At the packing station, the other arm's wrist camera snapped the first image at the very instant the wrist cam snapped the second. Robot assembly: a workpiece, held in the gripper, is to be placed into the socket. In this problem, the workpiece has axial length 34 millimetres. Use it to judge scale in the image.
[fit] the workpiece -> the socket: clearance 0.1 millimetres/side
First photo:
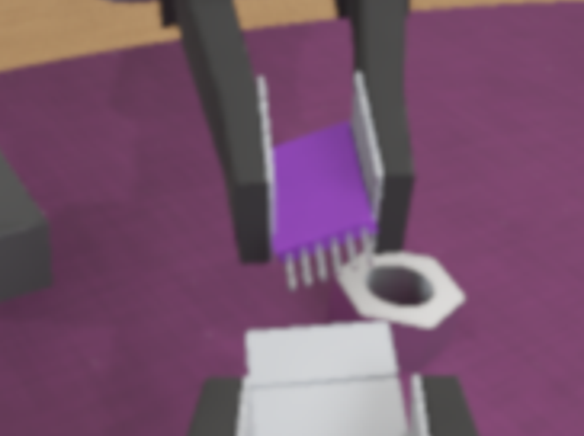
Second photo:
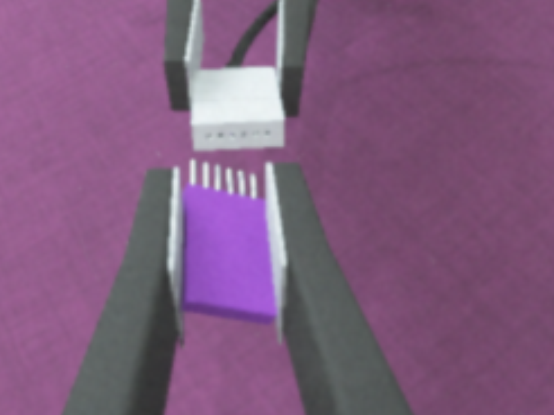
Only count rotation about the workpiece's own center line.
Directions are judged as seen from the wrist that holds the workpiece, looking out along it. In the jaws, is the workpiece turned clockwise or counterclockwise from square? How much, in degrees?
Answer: 22° clockwise
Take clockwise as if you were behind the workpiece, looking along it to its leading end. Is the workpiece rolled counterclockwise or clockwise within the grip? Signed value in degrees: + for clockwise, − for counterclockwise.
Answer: +22
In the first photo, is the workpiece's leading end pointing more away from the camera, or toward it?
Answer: Toward
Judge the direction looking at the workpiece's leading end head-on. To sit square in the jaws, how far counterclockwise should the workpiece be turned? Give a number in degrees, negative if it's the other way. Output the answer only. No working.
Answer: -22
